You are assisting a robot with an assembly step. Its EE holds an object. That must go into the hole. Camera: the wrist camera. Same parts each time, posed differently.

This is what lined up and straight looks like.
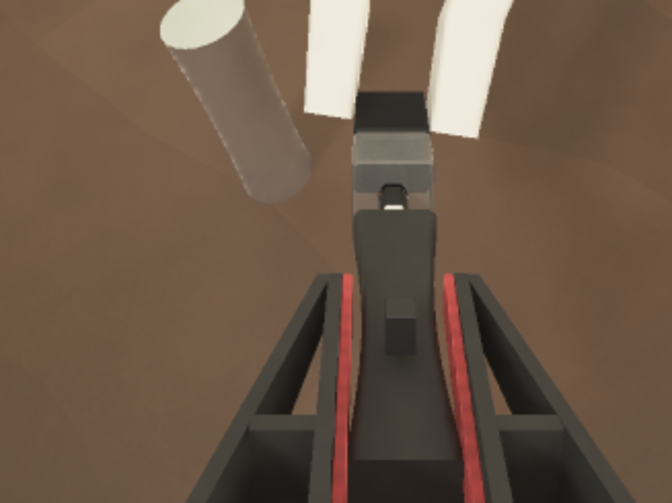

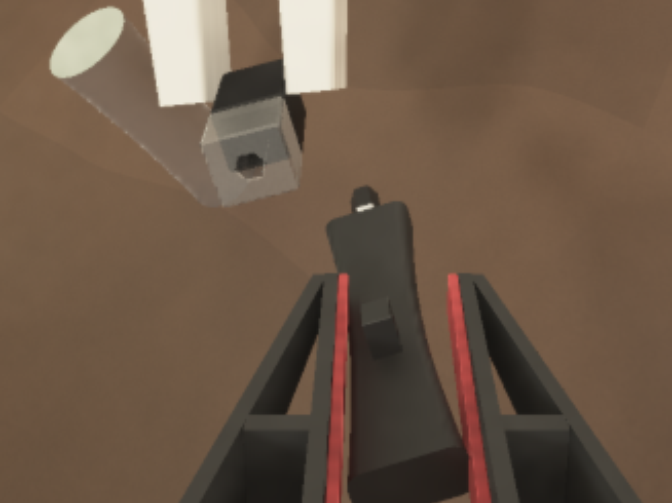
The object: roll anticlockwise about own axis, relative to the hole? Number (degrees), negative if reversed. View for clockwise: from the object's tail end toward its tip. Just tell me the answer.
0
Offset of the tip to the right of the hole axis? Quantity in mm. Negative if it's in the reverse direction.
+16.3
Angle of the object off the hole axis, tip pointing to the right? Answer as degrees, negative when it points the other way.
-4
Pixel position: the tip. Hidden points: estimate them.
(364,196)
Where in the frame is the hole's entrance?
(250,167)

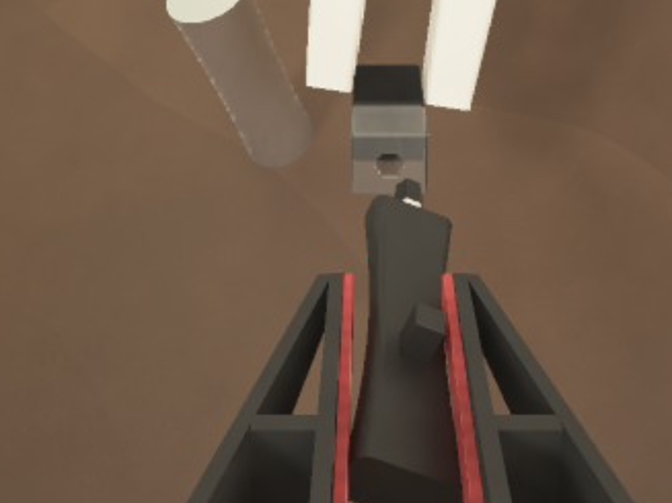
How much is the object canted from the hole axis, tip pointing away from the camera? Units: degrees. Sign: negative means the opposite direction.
0
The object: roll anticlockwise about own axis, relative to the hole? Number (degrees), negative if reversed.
-22
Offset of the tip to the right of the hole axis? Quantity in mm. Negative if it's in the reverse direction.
+2.6
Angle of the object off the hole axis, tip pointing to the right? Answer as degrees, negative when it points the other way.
+3
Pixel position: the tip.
(408,189)
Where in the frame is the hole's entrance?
(389,165)

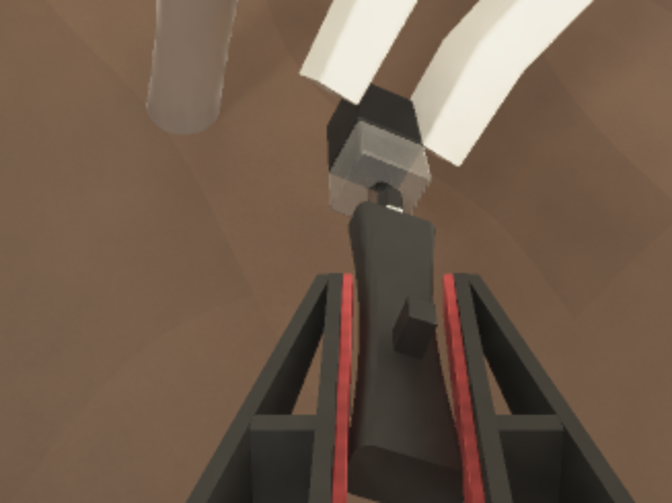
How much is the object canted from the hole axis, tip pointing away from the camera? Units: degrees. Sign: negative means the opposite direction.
+4
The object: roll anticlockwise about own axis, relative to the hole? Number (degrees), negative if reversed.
+6
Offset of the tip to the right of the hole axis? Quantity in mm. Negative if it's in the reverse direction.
+1.2
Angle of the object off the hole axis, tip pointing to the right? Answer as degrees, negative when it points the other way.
+3
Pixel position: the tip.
(389,198)
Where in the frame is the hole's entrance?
(380,194)

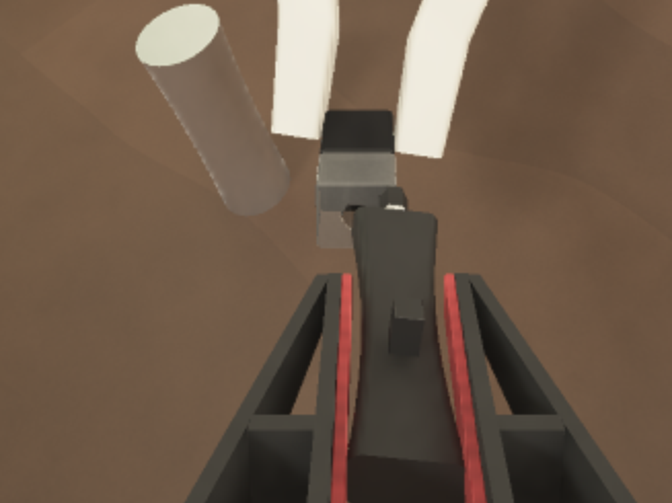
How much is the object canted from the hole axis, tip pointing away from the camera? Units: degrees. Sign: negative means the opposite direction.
0
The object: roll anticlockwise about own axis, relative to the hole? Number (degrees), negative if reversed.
-7
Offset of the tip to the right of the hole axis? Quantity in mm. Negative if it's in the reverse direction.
+5.3
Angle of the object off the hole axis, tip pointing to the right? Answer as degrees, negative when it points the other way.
0
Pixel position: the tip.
(393,196)
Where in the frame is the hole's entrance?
(356,217)

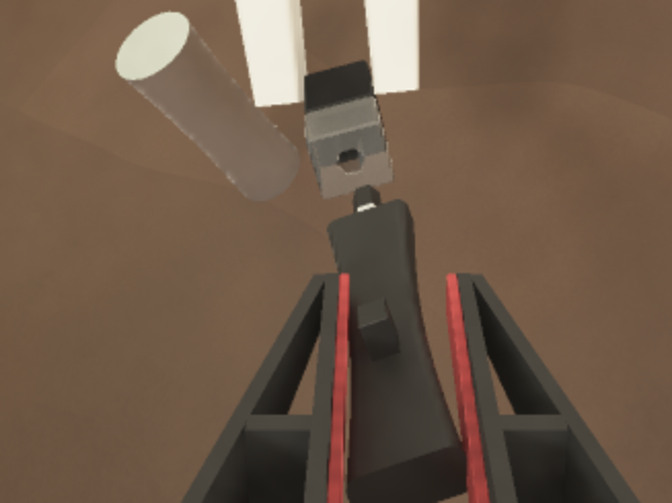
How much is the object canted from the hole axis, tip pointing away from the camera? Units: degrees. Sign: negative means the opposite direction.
0
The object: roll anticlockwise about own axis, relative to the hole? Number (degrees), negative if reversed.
+4
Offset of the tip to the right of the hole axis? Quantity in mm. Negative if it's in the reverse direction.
+1.4
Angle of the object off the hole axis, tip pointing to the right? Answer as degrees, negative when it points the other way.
0
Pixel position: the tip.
(365,196)
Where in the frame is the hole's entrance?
(351,161)

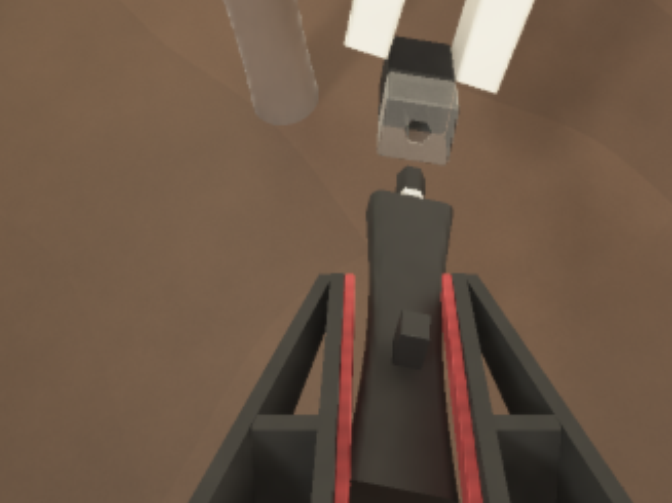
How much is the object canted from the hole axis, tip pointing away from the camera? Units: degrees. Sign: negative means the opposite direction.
-5
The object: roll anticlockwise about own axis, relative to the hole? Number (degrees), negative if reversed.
-2
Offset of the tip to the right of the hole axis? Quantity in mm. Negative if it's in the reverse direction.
-1.3
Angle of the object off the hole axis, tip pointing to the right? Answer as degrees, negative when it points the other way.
+3
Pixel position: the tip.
(411,176)
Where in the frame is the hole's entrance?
(417,132)

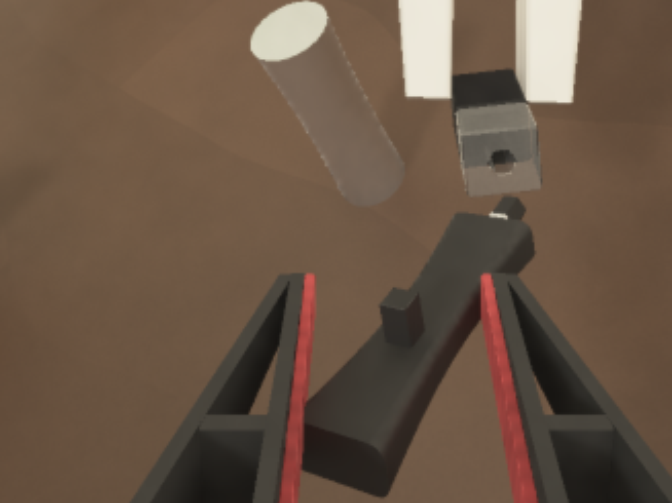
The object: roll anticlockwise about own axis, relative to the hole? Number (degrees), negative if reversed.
+2
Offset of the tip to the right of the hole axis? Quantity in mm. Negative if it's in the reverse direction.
-0.3
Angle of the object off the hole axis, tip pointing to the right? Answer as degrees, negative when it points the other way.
+29
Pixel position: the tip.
(513,207)
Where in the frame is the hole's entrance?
(502,162)
